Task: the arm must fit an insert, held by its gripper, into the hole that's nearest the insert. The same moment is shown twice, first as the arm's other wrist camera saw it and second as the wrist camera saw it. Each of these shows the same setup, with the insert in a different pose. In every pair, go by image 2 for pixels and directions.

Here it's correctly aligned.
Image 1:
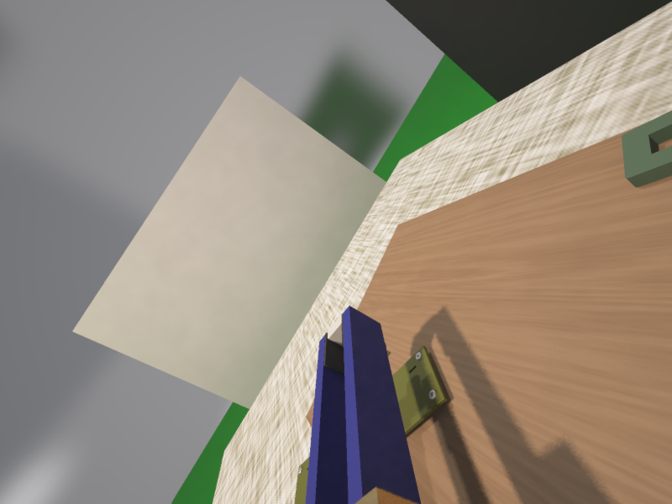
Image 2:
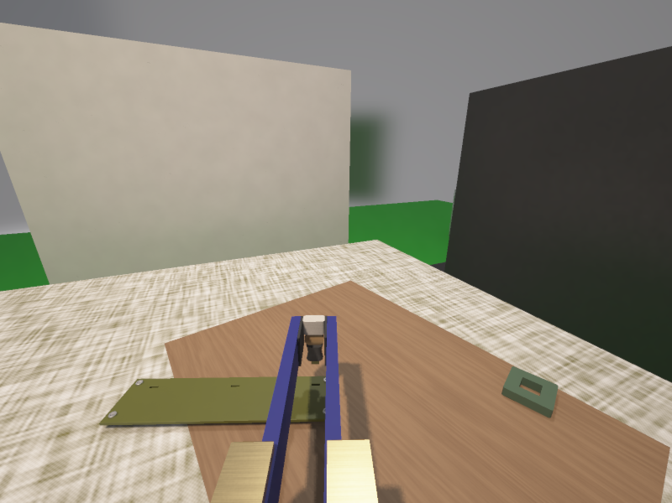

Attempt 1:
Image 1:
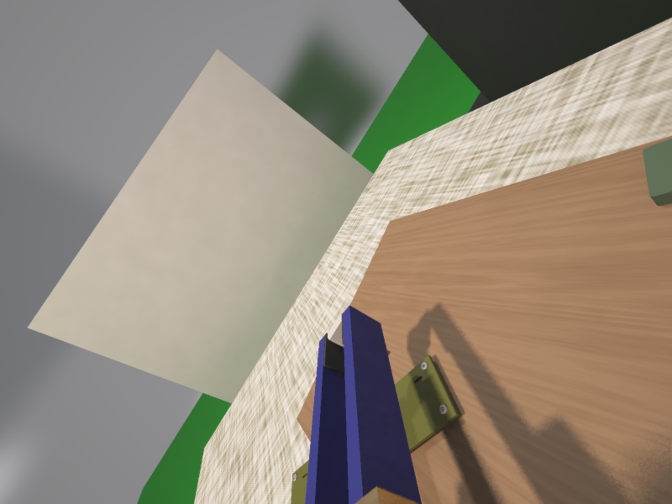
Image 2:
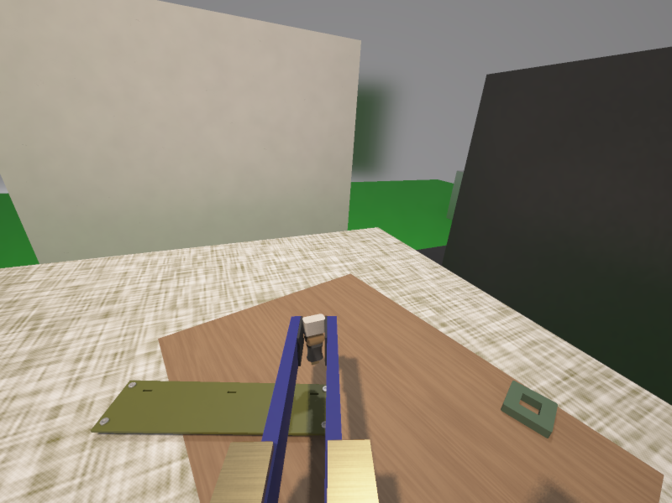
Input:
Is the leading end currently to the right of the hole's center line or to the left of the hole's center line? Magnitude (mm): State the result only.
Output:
0.0 mm
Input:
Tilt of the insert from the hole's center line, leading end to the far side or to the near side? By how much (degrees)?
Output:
near side, 5°
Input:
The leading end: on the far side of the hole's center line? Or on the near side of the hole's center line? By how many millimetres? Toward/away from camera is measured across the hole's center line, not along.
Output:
far side, 8.0 mm
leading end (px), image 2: (315, 363)

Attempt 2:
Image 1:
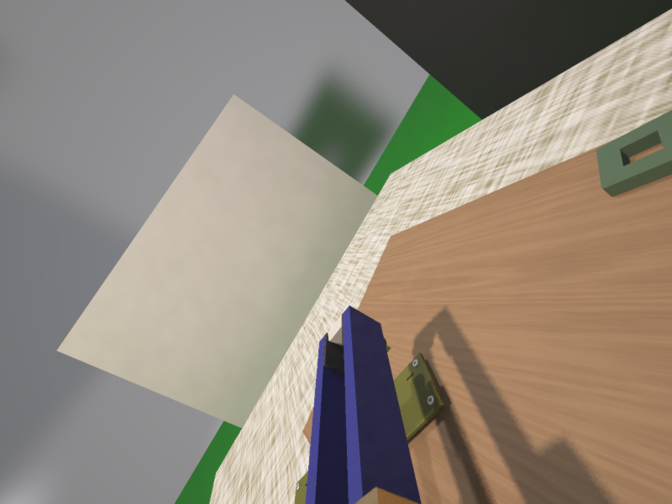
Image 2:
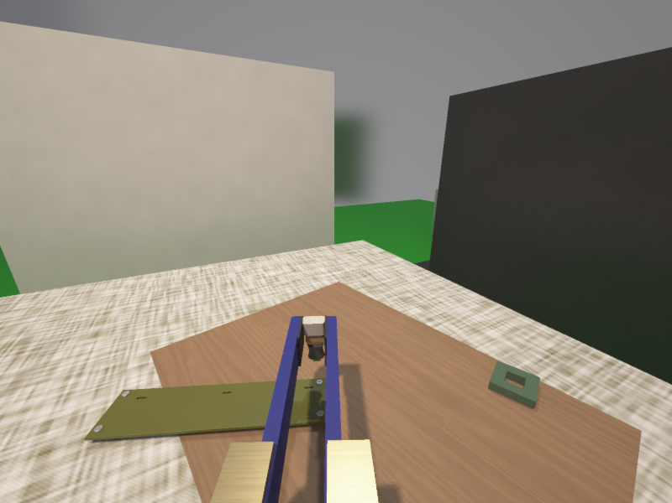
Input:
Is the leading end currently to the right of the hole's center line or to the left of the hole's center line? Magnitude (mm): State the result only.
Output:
right, 7.2 mm
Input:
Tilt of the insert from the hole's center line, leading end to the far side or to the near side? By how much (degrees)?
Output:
far side, 7°
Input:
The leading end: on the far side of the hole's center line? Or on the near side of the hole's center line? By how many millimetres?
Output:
far side, 3.0 mm
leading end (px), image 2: (316, 360)

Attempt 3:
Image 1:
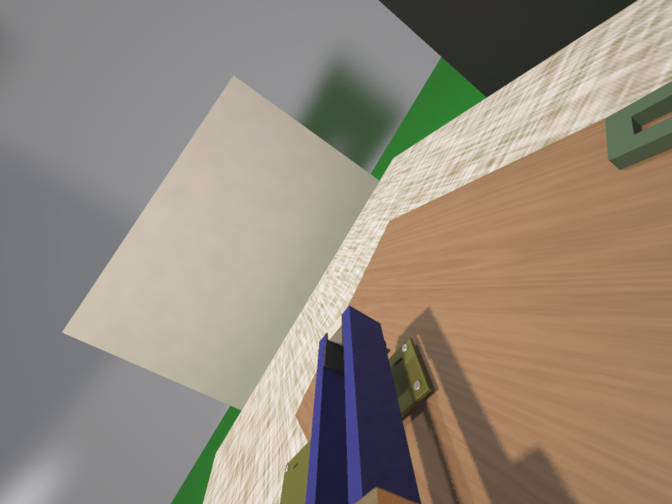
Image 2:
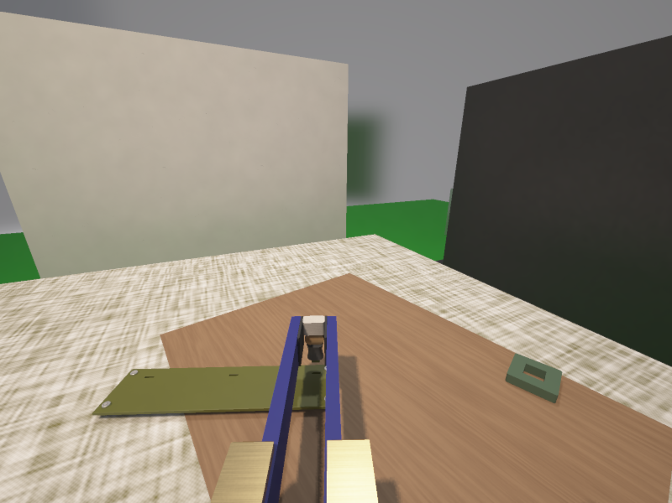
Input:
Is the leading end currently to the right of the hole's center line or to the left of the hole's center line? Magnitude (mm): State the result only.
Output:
left, 0.2 mm
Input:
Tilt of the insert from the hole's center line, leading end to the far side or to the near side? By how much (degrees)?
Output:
far side, 4°
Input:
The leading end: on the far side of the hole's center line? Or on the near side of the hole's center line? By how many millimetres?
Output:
far side, 3.2 mm
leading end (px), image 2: (315, 362)

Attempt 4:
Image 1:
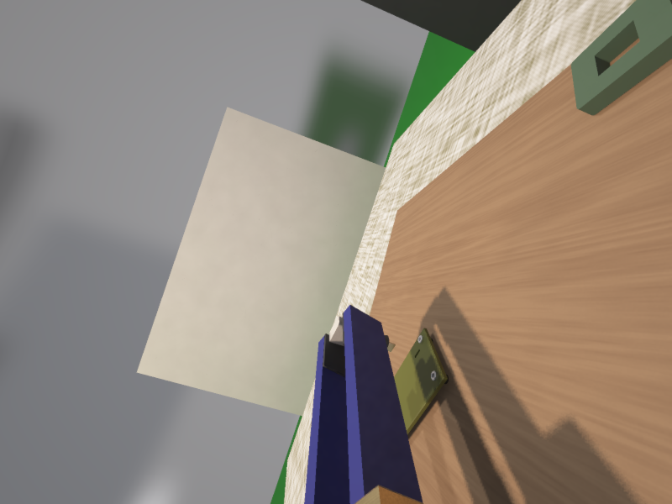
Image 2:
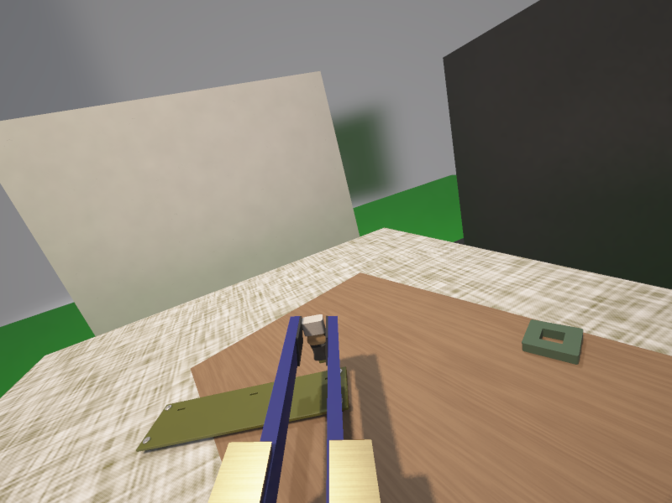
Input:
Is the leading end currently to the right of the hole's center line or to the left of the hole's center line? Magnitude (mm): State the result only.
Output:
left, 0.4 mm
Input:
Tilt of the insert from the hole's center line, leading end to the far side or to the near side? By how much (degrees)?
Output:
far side, 4°
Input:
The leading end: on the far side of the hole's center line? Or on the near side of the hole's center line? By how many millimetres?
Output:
near side, 1.3 mm
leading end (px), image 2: (323, 362)

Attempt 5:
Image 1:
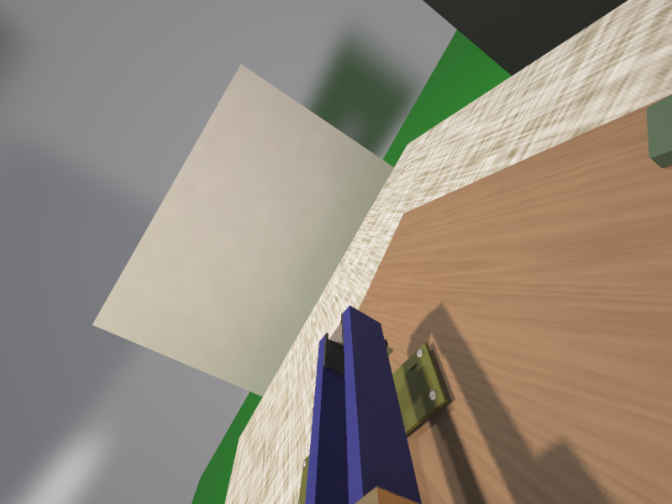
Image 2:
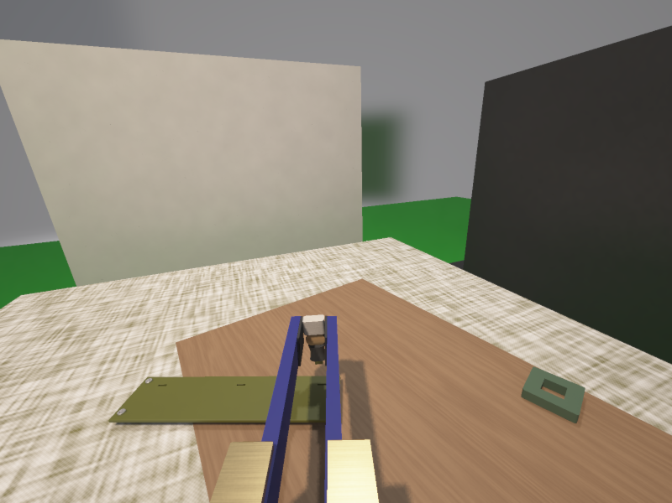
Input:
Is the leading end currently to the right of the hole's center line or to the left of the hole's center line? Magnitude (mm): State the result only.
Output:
left, 0.9 mm
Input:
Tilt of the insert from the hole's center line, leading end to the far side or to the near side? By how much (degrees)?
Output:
0°
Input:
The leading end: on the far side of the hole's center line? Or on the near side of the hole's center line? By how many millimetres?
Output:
far side, 4.7 mm
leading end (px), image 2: (319, 363)
